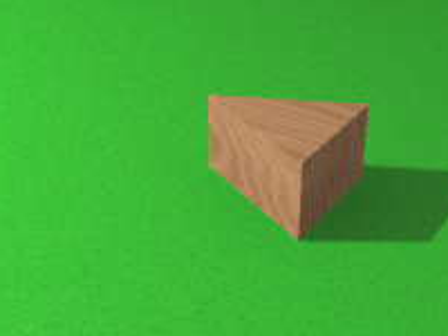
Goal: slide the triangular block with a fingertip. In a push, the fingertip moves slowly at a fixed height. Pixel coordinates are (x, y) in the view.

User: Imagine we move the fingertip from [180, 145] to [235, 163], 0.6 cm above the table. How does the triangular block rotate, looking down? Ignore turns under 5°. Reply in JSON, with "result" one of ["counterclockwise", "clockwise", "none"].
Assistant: {"result": "none"}
